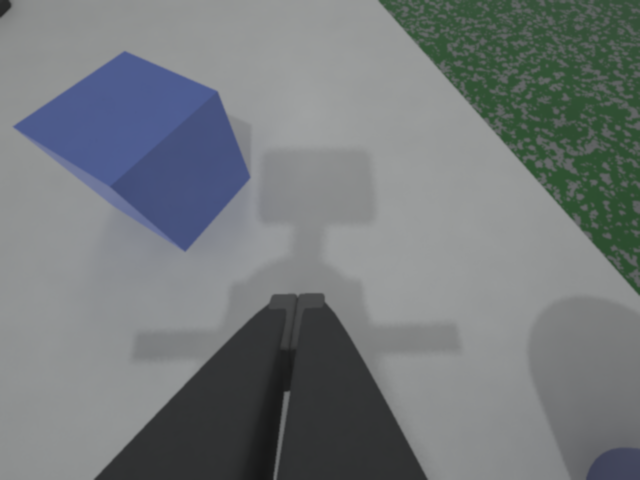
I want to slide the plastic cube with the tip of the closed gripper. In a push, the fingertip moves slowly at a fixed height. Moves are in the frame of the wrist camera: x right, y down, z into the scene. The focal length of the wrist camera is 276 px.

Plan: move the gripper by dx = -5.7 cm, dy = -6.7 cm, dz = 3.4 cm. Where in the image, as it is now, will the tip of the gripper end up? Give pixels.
(196, 167)

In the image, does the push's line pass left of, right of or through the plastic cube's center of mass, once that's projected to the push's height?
Right of it

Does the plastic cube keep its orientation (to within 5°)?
No
